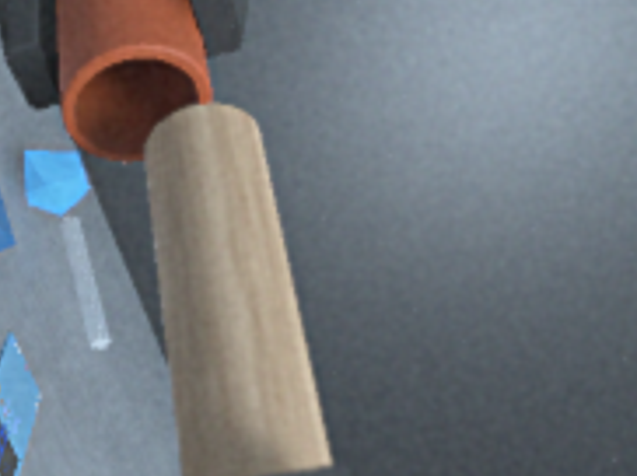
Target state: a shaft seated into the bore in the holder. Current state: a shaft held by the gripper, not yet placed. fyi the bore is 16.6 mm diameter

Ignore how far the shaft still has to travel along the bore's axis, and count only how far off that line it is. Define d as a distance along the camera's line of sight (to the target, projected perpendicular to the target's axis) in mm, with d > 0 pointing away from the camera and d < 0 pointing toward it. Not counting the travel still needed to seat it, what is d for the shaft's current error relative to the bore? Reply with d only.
2
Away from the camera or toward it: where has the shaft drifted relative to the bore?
Away from it
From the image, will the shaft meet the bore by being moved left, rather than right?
Yes
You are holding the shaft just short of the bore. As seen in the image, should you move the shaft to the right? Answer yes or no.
No
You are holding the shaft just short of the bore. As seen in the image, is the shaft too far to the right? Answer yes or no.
Yes
